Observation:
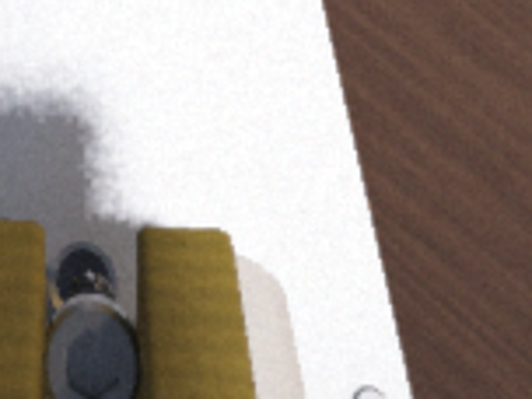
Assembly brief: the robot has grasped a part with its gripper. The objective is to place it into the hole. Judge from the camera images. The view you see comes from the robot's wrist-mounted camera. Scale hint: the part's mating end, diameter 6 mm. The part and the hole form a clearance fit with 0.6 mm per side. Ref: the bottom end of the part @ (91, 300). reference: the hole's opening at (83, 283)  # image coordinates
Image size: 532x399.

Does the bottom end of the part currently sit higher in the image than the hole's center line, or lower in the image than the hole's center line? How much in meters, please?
lower, 0.0009 m

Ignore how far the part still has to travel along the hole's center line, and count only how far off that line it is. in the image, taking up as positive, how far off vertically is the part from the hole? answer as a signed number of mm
-0.9 mm
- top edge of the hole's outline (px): (82, 249)
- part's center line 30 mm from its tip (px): (91, 351)
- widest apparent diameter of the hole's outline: 68 px
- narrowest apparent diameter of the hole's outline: 54 px
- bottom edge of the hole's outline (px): (83, 318)
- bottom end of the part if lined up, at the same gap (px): (80, 291)
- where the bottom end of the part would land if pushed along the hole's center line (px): (92, 292)
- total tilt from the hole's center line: 2.0°
